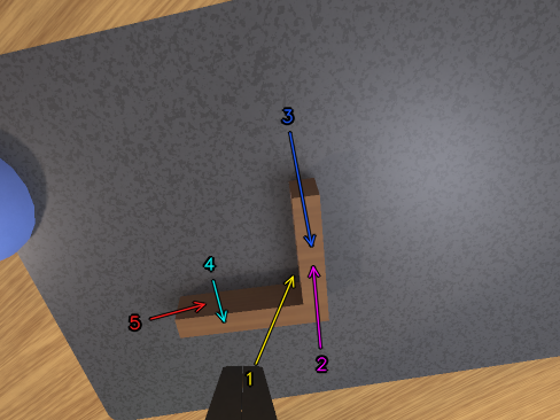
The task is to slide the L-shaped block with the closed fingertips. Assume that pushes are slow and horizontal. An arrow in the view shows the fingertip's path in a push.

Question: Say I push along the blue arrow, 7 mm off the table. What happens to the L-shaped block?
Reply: It slides, and turns clockwise by about 15° (seen from above).
